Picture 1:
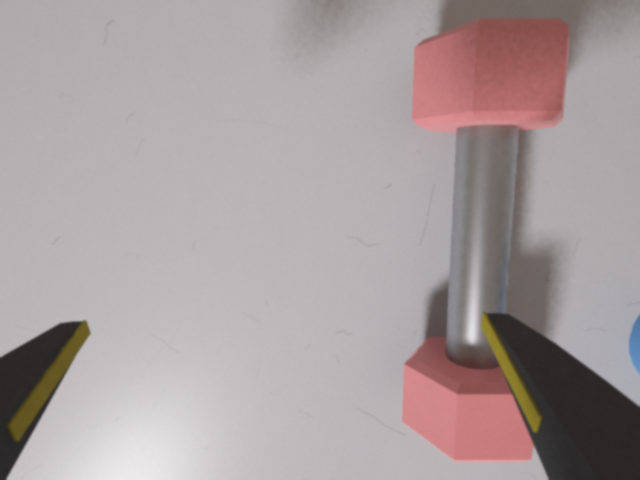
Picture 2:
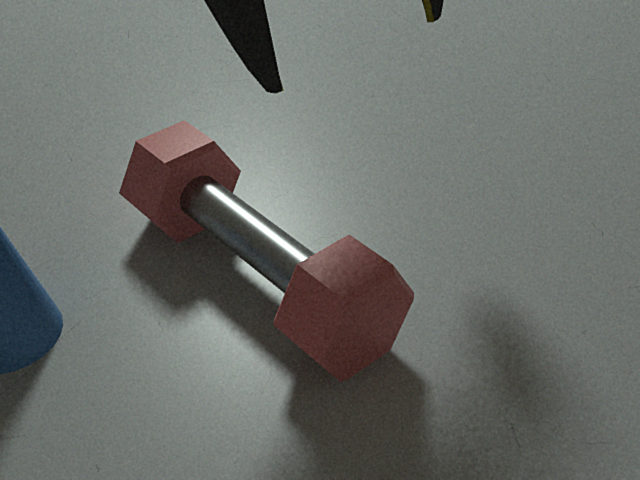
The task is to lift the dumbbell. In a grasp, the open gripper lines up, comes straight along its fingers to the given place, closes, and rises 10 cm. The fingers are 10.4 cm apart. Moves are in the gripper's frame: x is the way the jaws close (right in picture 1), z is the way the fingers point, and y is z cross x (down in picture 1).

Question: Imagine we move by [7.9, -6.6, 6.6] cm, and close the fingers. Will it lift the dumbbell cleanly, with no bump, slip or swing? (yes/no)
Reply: no
